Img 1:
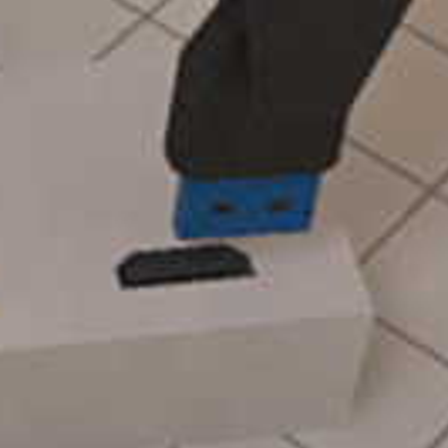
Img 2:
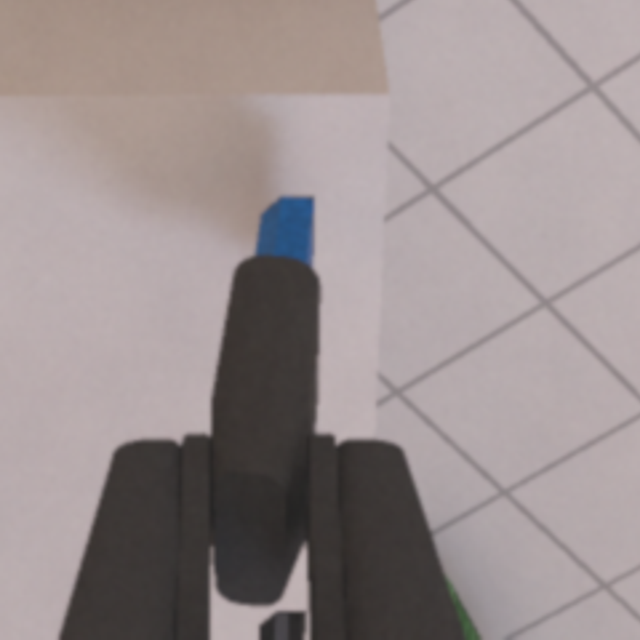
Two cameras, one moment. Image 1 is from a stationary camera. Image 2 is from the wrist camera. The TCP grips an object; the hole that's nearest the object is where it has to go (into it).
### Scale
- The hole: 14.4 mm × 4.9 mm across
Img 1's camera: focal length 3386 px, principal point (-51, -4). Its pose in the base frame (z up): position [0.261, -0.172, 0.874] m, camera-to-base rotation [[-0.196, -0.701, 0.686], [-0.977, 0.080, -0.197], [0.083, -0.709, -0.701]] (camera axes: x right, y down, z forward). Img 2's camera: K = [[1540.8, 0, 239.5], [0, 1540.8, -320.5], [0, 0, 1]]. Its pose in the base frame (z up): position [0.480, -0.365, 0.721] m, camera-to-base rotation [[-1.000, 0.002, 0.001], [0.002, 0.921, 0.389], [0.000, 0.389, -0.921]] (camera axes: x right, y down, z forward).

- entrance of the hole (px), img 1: (183, 265)
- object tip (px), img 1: (237, 223)
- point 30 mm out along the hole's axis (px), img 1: (224, 64)
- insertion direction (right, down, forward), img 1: [-0.08, 0.71, 0.70]
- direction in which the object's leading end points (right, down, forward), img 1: [-0.09, 0.79, 0.61]
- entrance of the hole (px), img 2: (286, 258)
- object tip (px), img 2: (286, 260)
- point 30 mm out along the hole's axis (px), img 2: (298, 562)
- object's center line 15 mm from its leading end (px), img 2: (268, 398)
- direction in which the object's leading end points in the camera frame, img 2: [0.12, -0.36, 0.93]
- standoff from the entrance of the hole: 5.6 mm
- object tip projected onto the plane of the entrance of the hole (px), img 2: (285, 214)
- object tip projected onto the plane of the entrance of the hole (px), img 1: (230, 259)

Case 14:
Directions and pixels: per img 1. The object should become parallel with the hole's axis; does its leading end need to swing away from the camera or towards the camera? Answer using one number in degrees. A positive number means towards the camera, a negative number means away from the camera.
-7

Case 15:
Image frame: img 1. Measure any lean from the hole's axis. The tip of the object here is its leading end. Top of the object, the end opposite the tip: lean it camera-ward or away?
Camera-ward

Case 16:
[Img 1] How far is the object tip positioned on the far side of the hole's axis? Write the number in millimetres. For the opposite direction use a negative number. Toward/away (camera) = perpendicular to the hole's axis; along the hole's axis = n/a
2.2

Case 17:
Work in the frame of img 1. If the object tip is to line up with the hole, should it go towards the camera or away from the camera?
towards

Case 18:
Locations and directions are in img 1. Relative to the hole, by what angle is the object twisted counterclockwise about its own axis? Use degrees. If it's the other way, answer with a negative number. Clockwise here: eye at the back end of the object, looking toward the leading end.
0

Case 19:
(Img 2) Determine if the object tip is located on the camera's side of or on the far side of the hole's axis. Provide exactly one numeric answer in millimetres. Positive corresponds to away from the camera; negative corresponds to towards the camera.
-5.1

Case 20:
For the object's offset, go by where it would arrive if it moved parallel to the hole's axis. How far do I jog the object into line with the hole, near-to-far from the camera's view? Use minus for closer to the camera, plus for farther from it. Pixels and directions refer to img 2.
+5.1 mm
